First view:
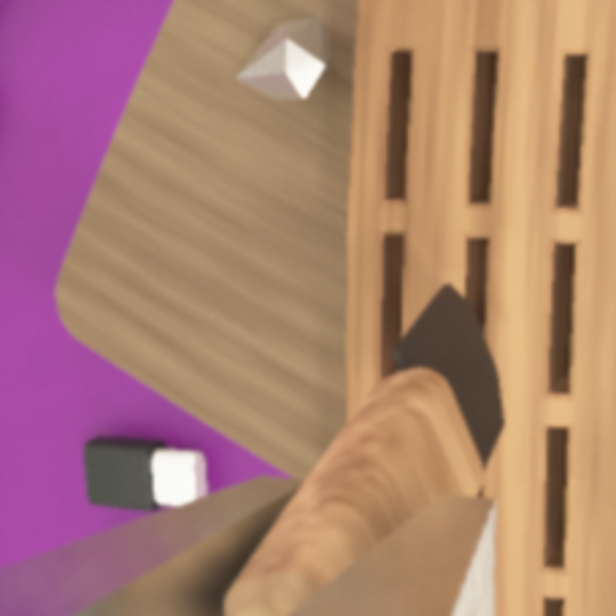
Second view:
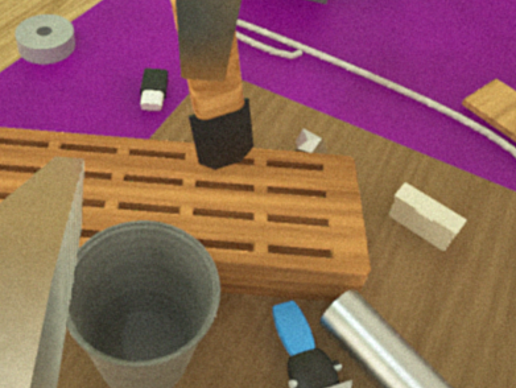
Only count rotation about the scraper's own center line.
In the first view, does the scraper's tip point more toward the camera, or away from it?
away
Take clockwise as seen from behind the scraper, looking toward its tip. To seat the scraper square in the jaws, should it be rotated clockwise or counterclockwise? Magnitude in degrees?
clockwise, 20°
